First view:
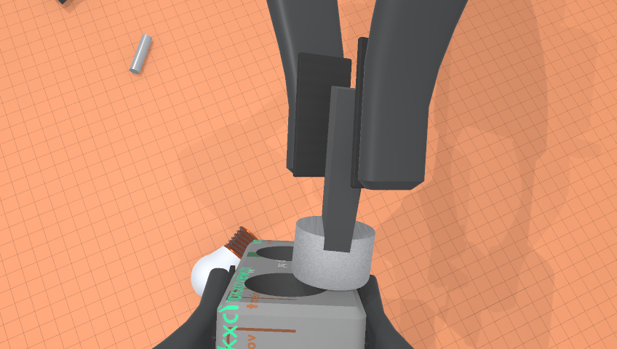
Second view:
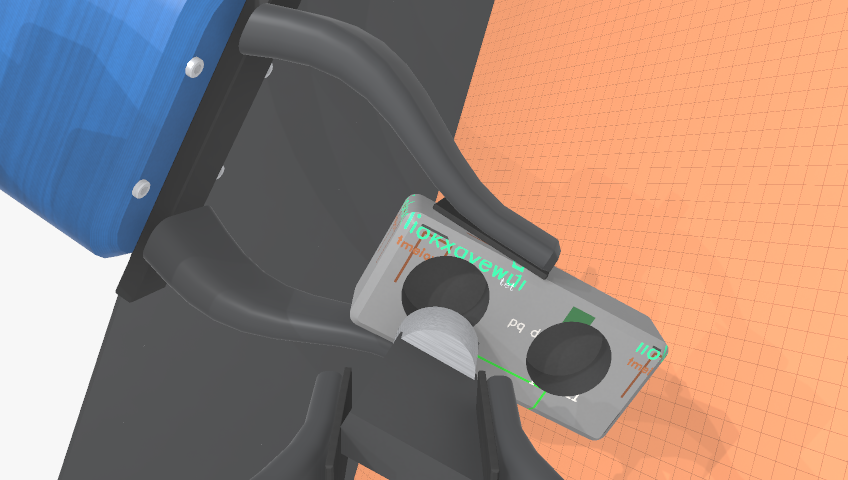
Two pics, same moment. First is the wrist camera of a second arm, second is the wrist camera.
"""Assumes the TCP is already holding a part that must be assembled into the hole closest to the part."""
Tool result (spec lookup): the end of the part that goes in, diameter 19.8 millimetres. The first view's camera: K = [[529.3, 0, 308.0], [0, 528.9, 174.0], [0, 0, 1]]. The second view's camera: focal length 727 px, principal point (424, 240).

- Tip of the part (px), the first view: (329, 275)
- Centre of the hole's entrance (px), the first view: (286, 284)
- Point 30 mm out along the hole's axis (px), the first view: (292, 162)
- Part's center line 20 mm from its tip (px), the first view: (339, 198)
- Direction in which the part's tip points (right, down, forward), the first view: [-0.11, 0.98, 0.18]
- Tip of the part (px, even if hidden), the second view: (437, 342)
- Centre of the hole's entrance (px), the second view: (445, 296)
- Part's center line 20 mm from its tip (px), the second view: (426, 387)
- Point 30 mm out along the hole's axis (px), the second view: (449, 361)
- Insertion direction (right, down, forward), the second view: [0.00, -0.35, 0.94]
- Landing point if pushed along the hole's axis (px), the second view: (437, 339)
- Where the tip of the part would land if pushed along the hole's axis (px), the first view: (329, 281)

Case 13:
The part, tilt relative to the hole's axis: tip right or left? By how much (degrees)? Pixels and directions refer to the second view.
7° right

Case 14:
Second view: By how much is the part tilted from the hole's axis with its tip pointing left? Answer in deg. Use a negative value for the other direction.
-7

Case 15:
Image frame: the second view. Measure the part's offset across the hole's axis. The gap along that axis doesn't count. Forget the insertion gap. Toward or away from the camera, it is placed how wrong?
Too far away from the camera

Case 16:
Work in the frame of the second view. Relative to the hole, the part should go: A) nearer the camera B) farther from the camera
A

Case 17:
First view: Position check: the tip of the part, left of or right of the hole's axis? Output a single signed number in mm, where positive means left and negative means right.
-10.6

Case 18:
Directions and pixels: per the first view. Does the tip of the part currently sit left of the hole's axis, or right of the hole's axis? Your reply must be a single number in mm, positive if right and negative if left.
10.6
